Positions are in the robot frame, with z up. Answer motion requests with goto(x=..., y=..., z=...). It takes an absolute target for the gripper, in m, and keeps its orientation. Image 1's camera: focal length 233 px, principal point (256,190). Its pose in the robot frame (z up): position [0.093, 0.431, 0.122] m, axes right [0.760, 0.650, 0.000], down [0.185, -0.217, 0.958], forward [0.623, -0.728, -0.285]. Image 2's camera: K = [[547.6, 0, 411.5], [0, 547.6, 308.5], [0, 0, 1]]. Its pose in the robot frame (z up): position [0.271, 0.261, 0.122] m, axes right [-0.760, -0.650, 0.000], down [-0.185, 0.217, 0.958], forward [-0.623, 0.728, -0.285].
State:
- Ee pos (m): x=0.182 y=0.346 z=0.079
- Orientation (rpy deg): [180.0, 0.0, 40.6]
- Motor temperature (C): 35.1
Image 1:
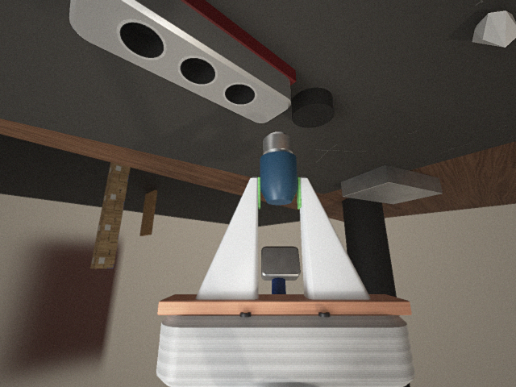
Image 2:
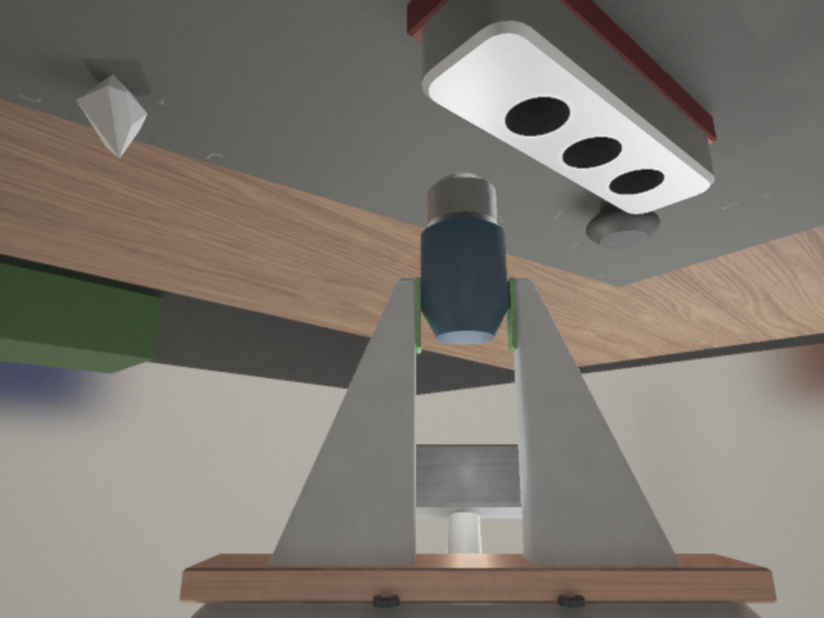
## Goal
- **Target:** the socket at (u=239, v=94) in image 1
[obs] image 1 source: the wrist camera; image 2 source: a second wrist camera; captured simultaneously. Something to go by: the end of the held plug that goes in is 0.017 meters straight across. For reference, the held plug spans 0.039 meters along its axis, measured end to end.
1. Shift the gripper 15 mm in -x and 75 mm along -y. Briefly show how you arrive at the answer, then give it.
Now at x=0.182 y=0.346 z=0.079
Move by x=-0.015 y=-0.075 z=0.000
x: 0.182 - 0.015 = 0.167
y: 0.346 - 0.075 = 0.271
z: 0.079 + 0.000 = 0.079
So: goto(x=0.167, y=0.271, z=0.079)
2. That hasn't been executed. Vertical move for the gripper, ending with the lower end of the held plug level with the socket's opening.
goto(x=0.182, y=0.346, z=0.055)
